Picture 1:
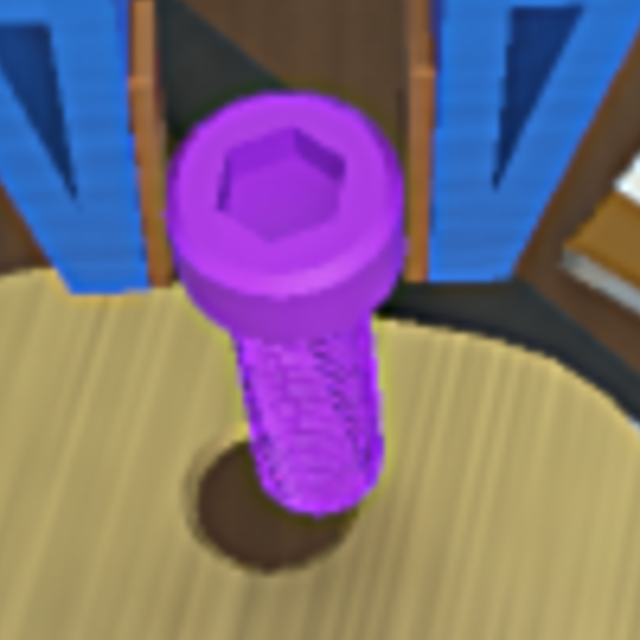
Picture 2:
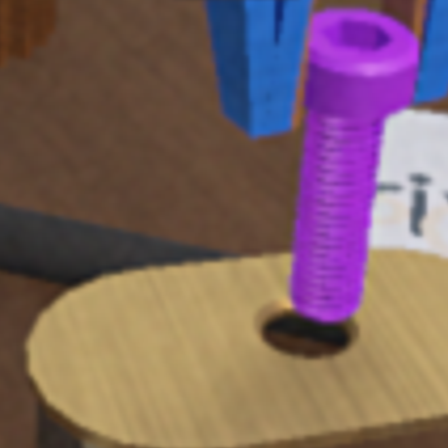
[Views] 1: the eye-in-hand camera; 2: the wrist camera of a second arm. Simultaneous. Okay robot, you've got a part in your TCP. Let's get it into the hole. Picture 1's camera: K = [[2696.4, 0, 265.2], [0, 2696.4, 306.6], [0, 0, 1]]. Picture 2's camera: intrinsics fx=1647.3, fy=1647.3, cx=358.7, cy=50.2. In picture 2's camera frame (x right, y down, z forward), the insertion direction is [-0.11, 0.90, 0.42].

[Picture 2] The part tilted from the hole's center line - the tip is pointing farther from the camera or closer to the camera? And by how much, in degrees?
4° farther

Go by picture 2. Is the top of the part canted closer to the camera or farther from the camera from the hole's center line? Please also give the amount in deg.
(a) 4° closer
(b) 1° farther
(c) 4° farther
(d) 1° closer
a

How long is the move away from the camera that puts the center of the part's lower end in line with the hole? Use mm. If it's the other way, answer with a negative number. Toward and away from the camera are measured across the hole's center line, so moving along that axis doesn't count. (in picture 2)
-3.1

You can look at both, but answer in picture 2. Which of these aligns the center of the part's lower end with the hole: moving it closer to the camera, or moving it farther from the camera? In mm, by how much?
3.1 mm closer

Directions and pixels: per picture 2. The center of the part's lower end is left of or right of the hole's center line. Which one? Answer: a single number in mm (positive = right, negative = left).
1.6

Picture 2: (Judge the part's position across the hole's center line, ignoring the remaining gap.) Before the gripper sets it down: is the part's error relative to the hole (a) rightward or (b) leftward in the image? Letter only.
a
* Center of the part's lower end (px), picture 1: (320, 458)
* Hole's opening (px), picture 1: (271, 494)
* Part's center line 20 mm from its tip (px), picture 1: (297, 297)
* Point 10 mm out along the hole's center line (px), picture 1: (264, 412)
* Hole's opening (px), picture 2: (306, 326)
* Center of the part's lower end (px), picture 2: (324, 299)
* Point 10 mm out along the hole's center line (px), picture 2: (315, 245)
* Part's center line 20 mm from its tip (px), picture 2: (344, 139)
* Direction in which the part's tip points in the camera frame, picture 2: [-0.11, 0.87, 0.48]
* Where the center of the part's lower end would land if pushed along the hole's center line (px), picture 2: (323, 312)
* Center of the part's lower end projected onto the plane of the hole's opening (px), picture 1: (321, 471)
